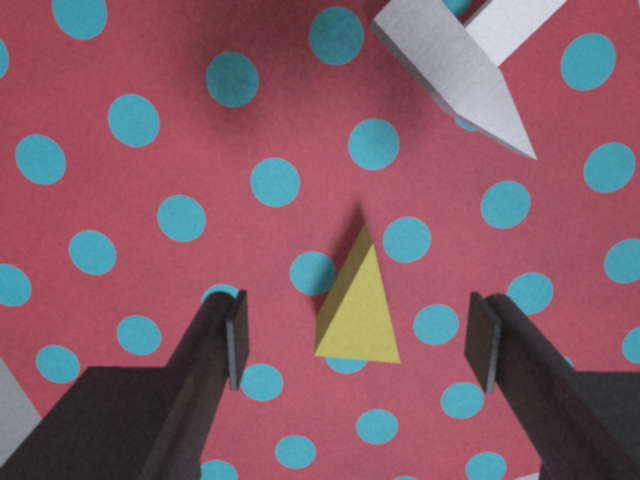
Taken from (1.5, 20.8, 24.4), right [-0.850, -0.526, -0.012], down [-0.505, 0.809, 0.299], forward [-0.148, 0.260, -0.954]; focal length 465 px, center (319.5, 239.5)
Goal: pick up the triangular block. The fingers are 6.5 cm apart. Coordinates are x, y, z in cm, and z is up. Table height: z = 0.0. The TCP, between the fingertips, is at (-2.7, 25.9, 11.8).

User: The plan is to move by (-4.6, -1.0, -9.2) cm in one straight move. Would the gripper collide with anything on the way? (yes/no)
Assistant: yes

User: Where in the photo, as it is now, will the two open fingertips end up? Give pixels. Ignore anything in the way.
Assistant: (368, 263) and (499, 264)

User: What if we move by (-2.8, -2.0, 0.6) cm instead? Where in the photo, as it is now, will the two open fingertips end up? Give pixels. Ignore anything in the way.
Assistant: (365, 323) and (595, 325)

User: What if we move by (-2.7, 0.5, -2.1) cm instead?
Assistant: (318, 340) and (502, 342)

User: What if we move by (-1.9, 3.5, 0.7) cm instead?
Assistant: (244, 448) and (453, 450)
